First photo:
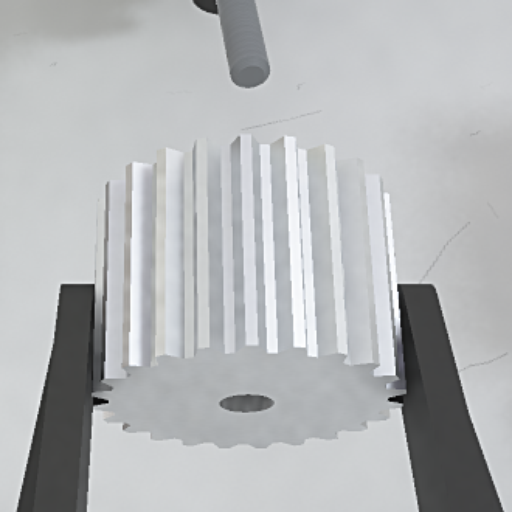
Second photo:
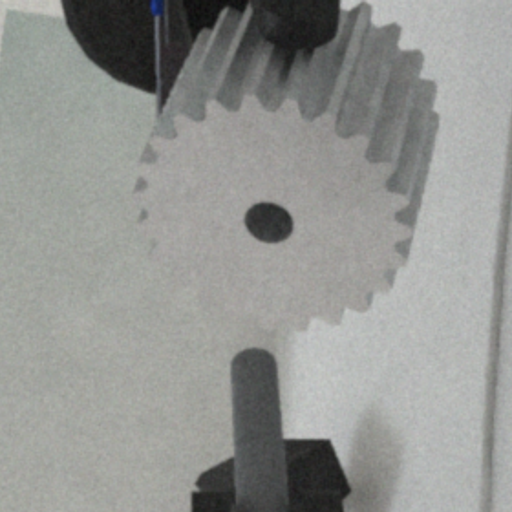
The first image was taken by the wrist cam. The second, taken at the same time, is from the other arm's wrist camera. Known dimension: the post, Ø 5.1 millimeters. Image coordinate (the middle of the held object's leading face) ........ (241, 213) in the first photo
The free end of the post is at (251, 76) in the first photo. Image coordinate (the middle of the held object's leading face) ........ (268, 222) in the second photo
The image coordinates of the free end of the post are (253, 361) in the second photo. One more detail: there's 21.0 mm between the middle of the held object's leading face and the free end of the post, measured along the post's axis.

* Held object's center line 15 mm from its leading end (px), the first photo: (244, 332)
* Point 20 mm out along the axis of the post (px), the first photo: (274, 189)
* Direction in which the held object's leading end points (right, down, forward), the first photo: [0.01, -0.92, 0.40]
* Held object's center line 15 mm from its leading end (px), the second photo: (294, 148)
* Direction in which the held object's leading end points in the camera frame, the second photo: [-0.26, 0.75, -0.61]
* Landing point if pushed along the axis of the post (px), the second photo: (278, 333)
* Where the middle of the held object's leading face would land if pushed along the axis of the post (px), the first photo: (220, 94)

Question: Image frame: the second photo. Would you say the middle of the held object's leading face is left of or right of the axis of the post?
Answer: Right

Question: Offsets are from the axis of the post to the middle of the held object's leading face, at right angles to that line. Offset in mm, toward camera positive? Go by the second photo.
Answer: 4 mm

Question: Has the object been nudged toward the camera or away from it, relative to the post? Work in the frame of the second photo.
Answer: Toward it

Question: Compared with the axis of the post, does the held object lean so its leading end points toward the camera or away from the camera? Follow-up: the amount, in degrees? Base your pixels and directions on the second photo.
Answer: Away, 4 degrees

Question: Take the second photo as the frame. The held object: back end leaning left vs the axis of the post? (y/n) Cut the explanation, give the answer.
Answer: No
